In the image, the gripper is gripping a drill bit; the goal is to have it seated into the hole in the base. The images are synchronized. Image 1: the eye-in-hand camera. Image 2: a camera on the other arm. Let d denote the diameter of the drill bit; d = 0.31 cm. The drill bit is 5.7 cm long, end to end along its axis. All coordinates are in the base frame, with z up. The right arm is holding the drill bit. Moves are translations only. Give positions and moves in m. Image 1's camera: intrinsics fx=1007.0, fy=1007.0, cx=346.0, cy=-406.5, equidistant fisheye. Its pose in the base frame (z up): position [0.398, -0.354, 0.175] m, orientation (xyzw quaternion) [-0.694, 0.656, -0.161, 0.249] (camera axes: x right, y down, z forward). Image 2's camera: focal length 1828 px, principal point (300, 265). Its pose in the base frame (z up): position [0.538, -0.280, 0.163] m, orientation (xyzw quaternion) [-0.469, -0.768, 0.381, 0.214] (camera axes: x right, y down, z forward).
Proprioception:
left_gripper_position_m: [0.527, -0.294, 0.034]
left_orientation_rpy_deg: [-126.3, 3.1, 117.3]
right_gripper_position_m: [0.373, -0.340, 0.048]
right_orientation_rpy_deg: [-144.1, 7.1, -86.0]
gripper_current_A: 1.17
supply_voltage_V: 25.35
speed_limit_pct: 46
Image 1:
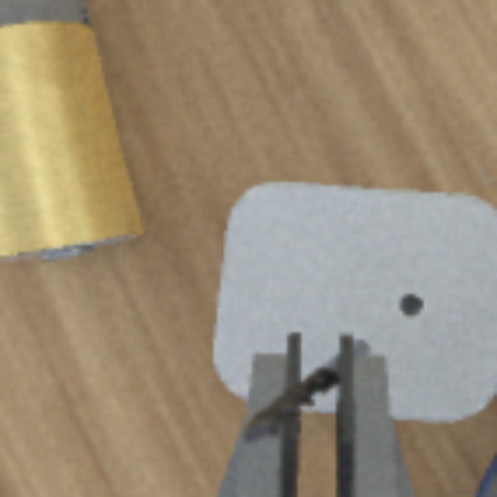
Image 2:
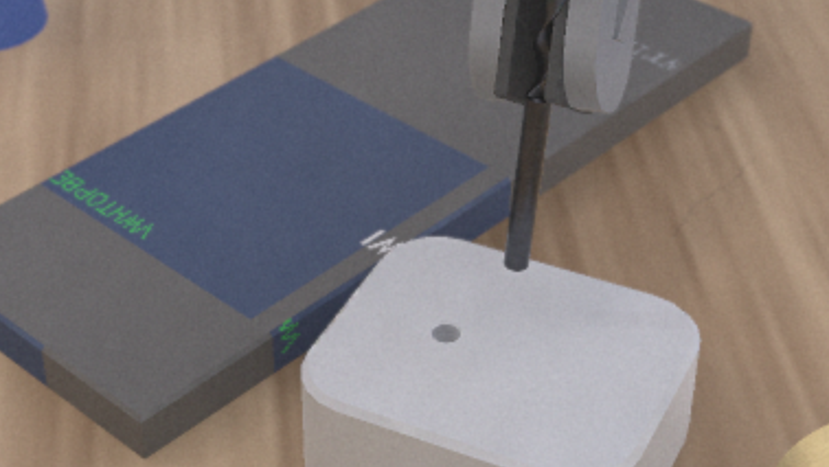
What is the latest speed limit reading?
46%
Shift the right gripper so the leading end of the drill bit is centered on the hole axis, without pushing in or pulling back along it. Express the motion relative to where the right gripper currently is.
[0.006, -0.006, 0.000]
